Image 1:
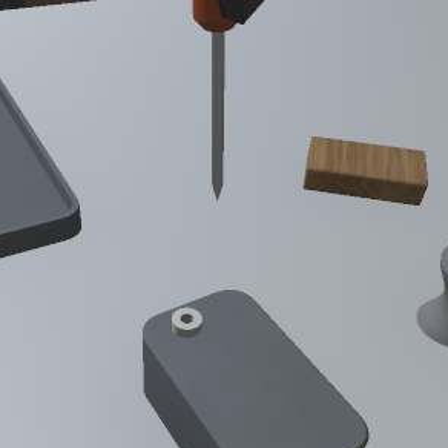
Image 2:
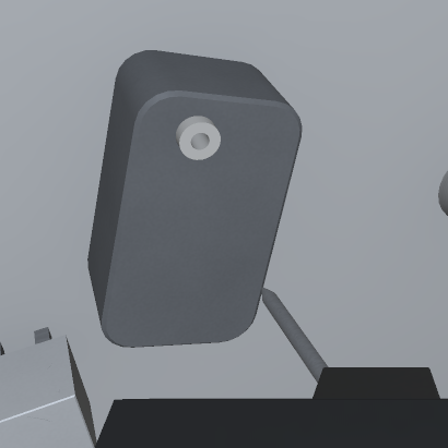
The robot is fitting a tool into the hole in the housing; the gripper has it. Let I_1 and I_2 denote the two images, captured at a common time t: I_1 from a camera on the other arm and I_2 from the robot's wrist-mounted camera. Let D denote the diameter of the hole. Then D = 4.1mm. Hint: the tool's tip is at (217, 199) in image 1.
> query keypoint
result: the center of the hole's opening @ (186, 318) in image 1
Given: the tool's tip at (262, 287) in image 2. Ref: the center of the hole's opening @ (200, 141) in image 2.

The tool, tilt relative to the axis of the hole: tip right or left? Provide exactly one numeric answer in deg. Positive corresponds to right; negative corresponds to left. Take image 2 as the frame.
-4
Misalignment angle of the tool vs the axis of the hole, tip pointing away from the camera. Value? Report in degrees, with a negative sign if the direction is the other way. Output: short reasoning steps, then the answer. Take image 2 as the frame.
If it were straight, the tool would be seen about 40° from end-on
It's seen about 34° from end-on
Its tail end leans 40 - 34 = 6° toward the camera, so its tip points away from the camera
Answer: 6
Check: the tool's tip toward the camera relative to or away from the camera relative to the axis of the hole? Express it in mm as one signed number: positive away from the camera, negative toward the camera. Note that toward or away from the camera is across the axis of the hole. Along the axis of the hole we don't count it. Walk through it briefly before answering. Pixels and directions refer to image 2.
Image 2: tip at (262, 287), hole at (200, 141)
Image 1: tip at (217, 199), hole at (186, 318)
Let g be the gap along the axis, d the offset away from image 2's camera, and s the offset to the right in image 2
s ≈ -3.2 mm
In image 2 it looks 27.4 mm out along the axis: 0.47 g + 0.88 d + 0.02 s = 27.4
In image 1 it looks 27.6 mm out along the axis: 0.7 g - 0.26 d + 0.66 s = 27.6
Solving: g = 45.1 mm, d = 7.1 mm
Answer: 7.1
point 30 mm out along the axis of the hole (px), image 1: (192, 236)
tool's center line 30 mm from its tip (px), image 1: (218, 59)
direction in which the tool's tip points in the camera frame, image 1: [0.05, 0.71, 0.70]
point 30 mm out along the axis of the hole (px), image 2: (238, 207)
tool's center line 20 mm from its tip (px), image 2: (304, 347)
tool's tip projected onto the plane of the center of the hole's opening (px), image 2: (200, 172)
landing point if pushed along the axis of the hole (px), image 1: (204, 333)
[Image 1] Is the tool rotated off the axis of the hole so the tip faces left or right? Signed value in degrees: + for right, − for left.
5
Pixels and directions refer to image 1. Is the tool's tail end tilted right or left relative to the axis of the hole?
left
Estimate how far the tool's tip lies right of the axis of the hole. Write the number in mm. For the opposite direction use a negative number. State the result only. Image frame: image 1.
5.5
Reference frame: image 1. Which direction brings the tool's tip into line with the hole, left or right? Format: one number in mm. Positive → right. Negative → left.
-5.5
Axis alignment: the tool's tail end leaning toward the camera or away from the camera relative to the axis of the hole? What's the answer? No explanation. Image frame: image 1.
away
